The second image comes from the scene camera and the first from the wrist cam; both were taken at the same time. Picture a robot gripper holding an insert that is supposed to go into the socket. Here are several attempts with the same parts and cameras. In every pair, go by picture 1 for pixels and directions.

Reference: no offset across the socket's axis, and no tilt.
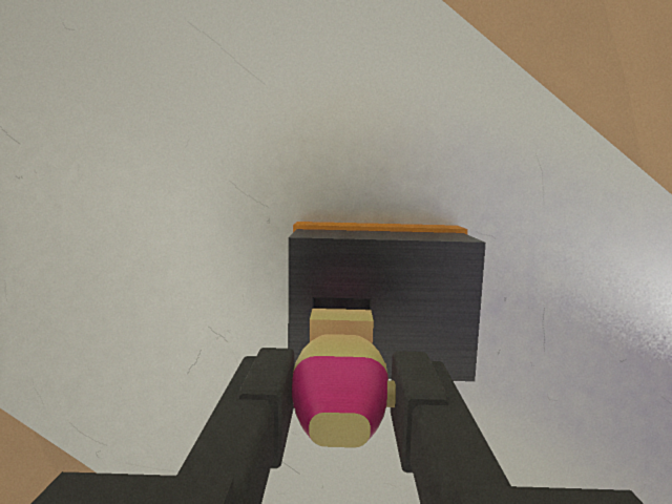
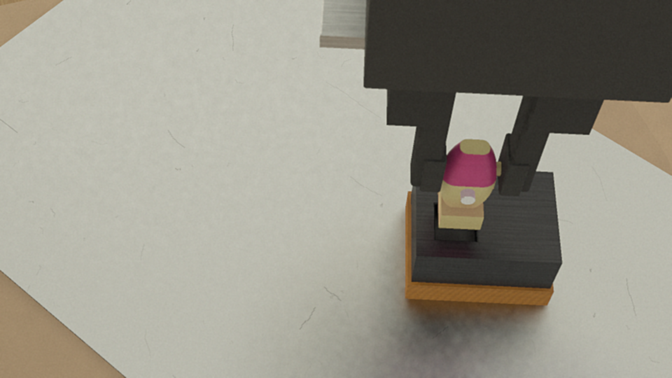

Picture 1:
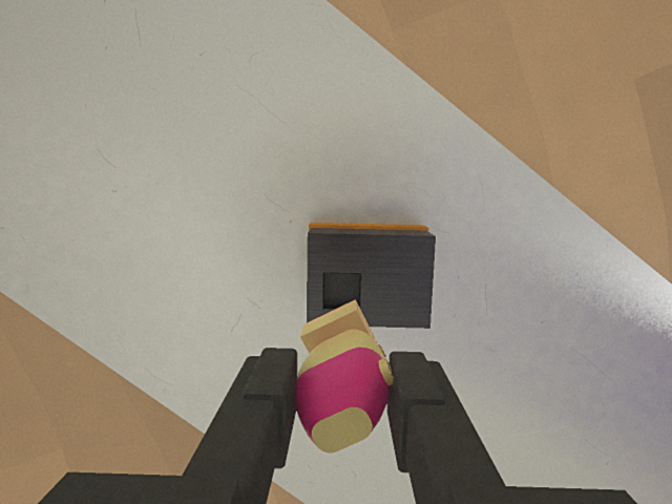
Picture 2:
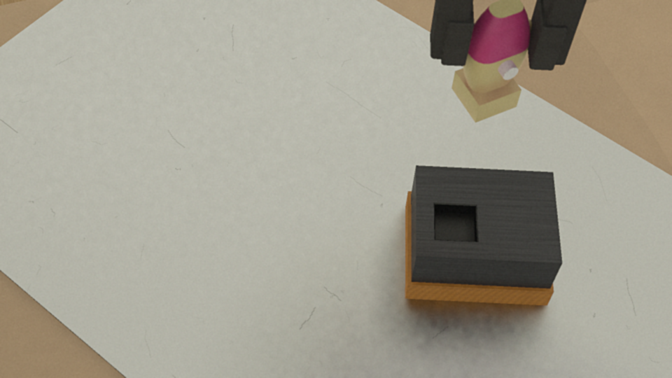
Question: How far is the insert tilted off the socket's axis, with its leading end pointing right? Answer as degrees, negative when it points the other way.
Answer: 0
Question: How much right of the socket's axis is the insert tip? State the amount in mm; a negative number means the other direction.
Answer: 0
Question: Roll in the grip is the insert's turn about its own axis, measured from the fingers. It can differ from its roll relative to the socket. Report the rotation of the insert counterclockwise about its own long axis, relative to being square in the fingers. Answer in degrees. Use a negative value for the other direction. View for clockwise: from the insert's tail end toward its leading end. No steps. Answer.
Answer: +28
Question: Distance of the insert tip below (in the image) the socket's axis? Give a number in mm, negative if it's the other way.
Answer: -6

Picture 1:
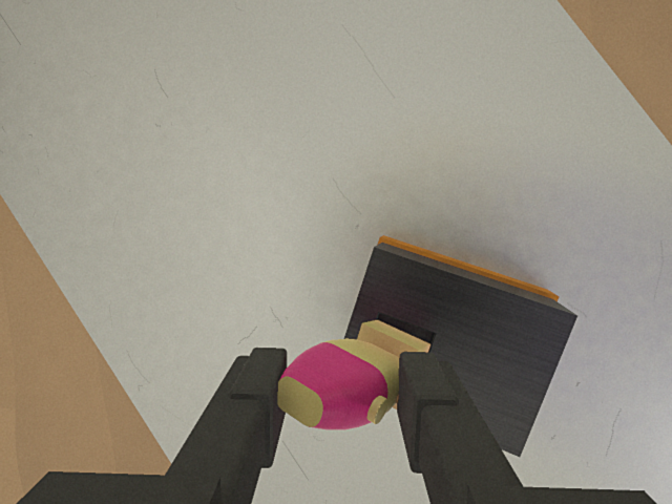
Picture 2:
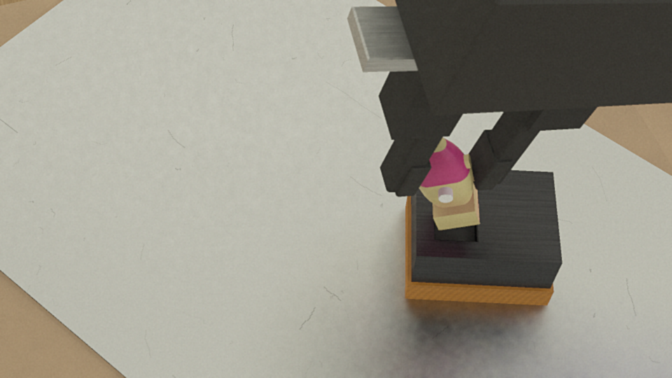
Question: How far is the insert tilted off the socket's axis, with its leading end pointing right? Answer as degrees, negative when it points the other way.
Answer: +20
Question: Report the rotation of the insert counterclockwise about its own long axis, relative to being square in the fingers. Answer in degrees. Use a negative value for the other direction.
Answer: -18
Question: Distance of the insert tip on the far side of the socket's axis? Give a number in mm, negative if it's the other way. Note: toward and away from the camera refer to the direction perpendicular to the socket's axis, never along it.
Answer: 0

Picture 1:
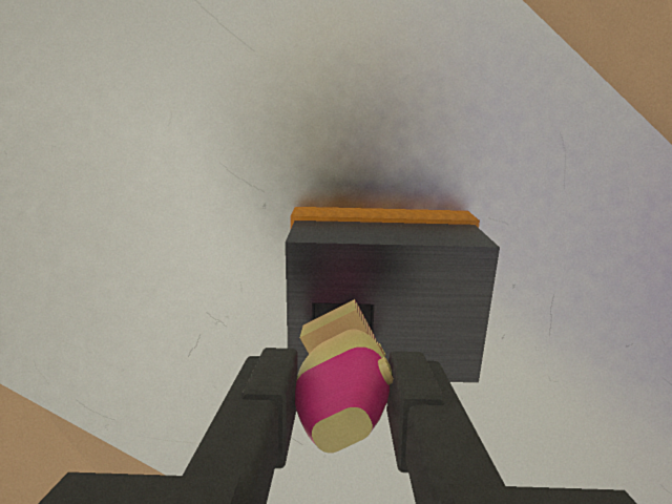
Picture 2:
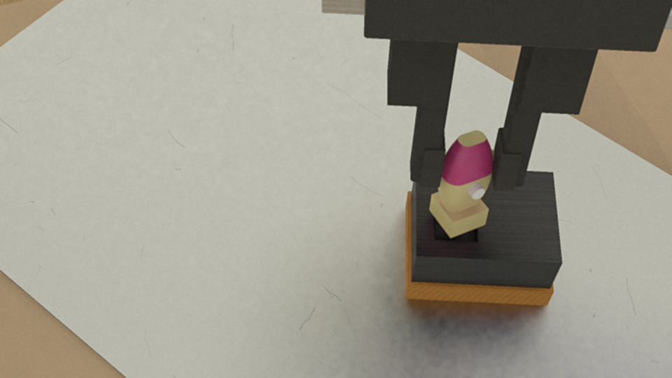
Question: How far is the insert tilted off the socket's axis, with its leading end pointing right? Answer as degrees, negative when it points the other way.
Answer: 0
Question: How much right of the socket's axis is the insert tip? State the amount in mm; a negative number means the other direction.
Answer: 0
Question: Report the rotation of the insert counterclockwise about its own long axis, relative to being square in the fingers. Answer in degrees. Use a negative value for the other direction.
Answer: +29
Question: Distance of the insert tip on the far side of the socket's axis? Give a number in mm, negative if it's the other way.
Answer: 0

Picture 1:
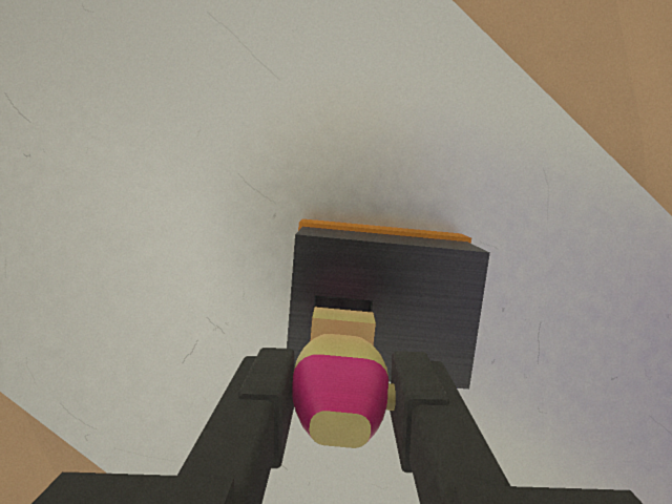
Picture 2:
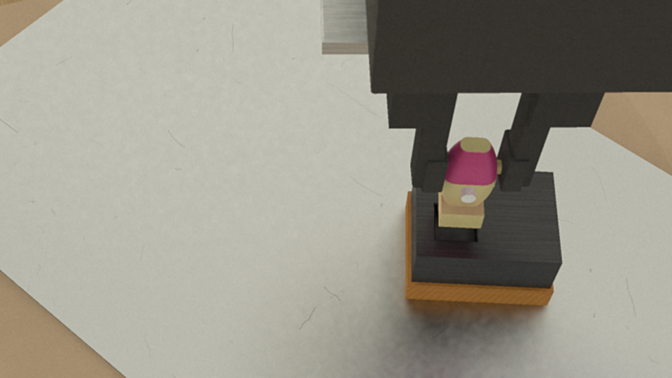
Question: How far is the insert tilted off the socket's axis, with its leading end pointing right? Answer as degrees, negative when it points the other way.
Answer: 0
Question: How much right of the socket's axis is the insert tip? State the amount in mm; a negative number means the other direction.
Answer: 0
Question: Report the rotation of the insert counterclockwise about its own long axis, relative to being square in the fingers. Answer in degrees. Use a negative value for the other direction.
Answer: -4
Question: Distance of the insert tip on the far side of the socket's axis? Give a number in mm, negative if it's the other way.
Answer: 0
